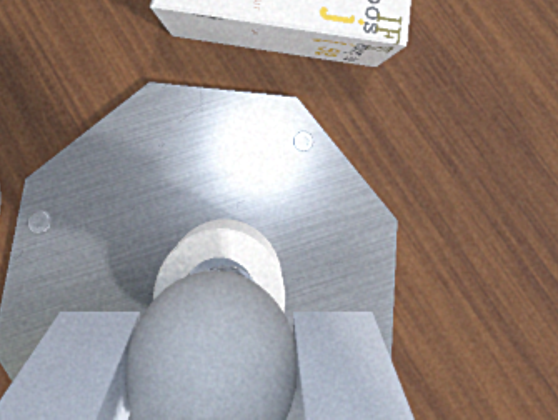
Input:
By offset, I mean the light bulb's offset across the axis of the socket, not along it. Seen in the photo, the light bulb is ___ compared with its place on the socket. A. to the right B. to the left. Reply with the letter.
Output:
A
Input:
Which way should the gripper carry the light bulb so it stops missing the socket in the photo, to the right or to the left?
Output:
It should carry it to the left.
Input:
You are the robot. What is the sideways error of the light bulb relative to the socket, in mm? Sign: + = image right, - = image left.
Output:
+1.6 mm
